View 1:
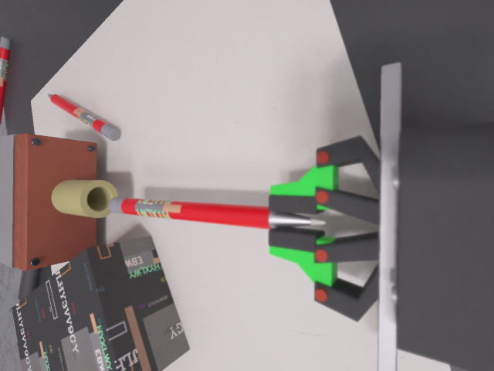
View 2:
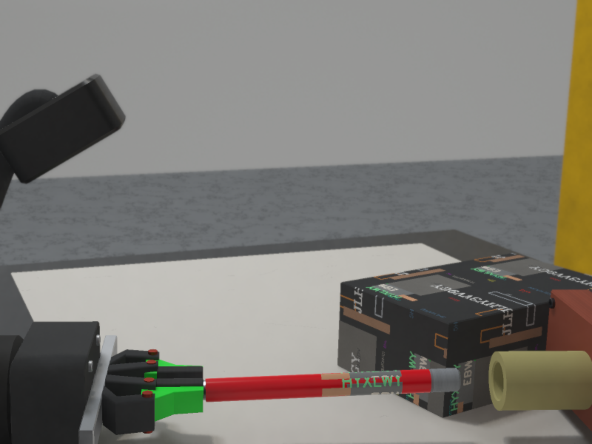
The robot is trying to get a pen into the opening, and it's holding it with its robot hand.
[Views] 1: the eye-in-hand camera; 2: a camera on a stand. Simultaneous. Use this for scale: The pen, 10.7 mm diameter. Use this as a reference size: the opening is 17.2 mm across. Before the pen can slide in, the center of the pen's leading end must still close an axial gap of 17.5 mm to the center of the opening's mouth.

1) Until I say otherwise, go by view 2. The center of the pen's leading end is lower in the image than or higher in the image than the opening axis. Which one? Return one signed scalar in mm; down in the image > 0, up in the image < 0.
-0.8
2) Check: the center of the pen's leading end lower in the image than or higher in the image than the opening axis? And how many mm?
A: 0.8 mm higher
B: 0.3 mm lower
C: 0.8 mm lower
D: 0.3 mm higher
A
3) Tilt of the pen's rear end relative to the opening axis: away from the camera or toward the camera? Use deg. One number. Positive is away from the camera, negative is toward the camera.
0.8
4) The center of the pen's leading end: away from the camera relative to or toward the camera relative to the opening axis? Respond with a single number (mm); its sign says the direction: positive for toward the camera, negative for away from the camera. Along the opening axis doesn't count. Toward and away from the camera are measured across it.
-3.2
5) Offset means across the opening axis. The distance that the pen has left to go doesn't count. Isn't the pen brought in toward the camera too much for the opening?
No
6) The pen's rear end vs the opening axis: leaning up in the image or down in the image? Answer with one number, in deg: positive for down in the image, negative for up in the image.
1.9
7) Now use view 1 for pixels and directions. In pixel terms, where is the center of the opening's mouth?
(100, 199)
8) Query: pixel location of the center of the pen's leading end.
(115, 204)
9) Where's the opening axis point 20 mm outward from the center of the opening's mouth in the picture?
(116, 200)
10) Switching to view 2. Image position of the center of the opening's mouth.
(497, 380)
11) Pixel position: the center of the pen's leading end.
(458, 379)
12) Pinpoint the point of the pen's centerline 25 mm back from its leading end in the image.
(405, 381)
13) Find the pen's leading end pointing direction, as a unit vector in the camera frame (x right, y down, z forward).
[1.00, -0.03, 0.09]
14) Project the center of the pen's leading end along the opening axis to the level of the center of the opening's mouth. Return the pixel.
(495, 379)
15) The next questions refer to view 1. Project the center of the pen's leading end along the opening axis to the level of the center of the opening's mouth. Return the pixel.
(100, 203)
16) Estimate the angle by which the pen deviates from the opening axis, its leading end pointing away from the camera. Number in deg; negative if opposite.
-2.0
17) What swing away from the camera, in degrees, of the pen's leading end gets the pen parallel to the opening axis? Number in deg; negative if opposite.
2.0
